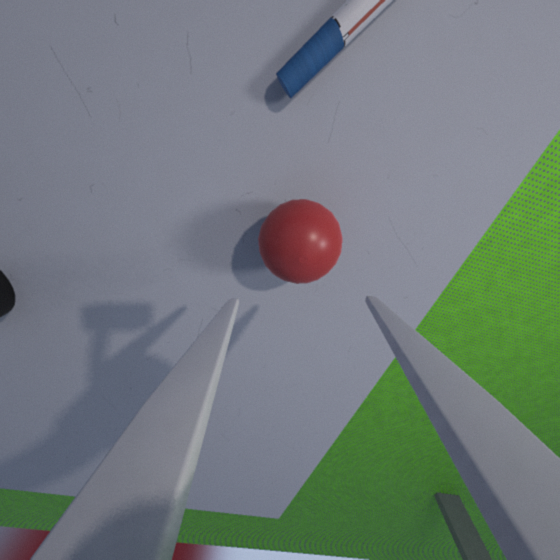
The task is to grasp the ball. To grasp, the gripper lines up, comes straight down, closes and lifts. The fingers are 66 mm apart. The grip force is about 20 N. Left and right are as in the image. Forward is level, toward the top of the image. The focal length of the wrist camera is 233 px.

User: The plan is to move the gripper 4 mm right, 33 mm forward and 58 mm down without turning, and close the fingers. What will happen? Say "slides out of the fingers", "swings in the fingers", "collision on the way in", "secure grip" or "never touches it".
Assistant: slides out of the fingers
